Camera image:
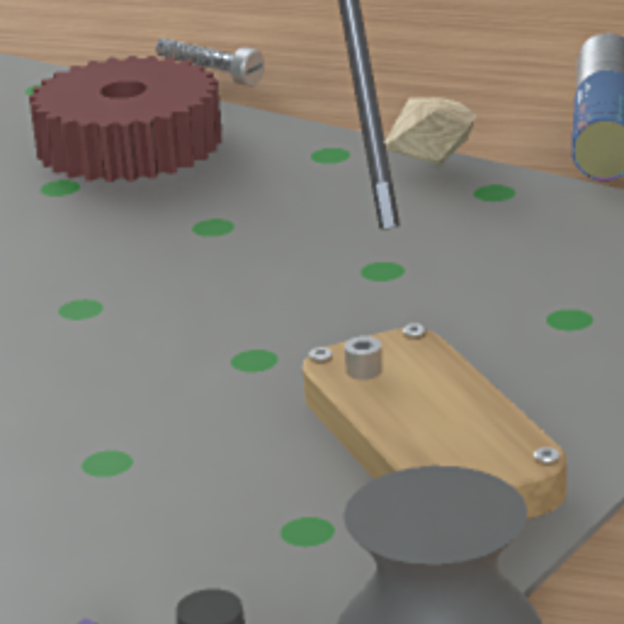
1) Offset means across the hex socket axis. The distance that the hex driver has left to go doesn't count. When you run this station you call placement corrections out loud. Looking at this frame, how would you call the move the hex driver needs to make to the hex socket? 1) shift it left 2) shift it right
1
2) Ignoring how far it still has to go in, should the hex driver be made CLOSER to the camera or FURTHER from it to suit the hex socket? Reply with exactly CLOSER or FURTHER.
CLOSER
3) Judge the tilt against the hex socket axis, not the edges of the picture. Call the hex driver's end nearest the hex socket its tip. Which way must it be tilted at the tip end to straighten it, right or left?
left
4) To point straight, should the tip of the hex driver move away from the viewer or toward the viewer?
away
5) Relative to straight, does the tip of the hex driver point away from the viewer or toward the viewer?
toward
